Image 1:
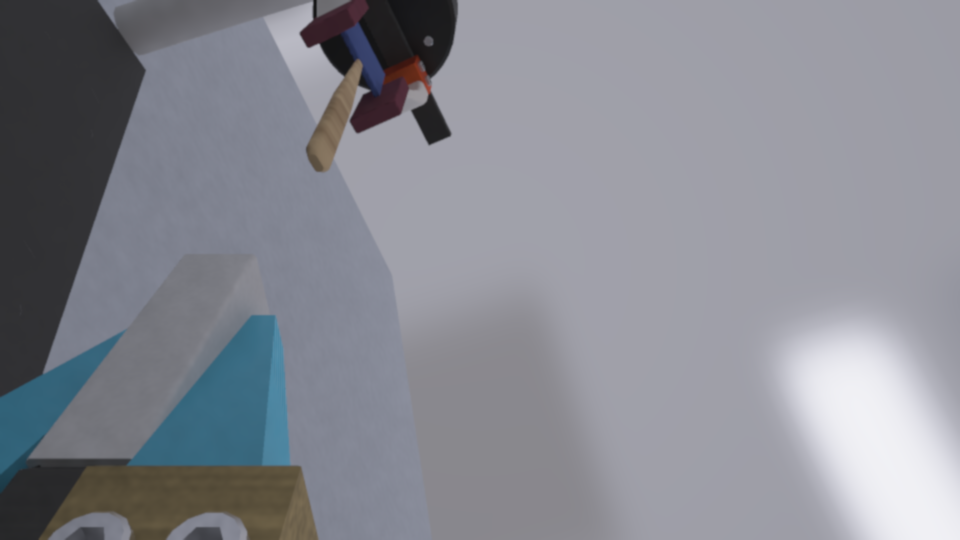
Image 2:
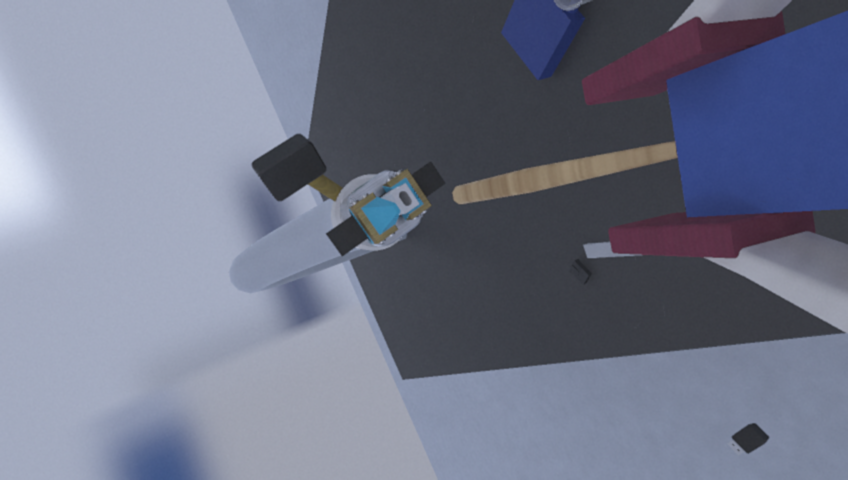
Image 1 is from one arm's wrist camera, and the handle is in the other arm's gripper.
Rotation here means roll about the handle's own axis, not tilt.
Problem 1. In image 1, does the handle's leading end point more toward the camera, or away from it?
Toward
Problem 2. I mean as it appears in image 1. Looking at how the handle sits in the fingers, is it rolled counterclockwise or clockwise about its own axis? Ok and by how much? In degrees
0 degrees
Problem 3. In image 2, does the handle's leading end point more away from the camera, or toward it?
Away
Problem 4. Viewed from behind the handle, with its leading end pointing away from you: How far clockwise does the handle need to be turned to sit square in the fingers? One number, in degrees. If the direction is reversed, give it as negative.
0
